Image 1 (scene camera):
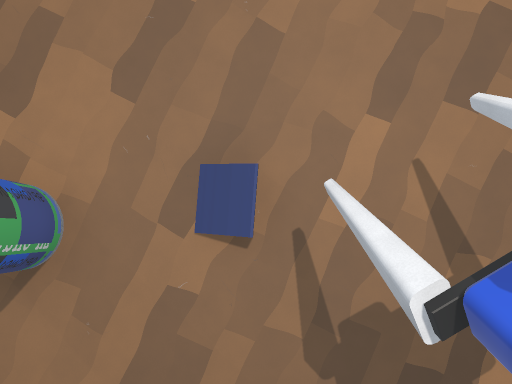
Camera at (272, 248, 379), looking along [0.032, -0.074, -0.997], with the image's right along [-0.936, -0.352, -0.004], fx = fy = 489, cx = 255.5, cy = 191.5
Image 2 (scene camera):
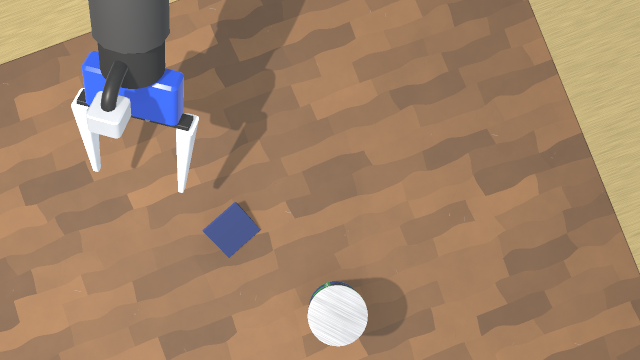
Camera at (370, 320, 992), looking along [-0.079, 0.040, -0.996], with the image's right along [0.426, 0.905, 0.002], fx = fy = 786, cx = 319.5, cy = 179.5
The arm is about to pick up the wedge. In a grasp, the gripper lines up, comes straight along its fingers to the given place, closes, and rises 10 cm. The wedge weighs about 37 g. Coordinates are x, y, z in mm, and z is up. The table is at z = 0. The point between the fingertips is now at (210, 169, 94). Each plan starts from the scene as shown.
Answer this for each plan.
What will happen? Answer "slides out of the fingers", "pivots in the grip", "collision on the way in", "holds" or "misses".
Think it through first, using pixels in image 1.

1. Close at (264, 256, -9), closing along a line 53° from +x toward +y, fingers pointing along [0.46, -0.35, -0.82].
Open fingertips: (212, 277) and (313, 213)
Their height above the table: -9 mm
Way in: a finger hits the table at (323, 224).
Answer: collision on the way in

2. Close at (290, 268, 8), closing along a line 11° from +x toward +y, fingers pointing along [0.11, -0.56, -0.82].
Open fingertips: (164, 237) and (286, 258)
Their height above the table: 8 mm
Way in: clear.
Between the pads: nothing. They close 7 mm to the side of it.
Answer: misses
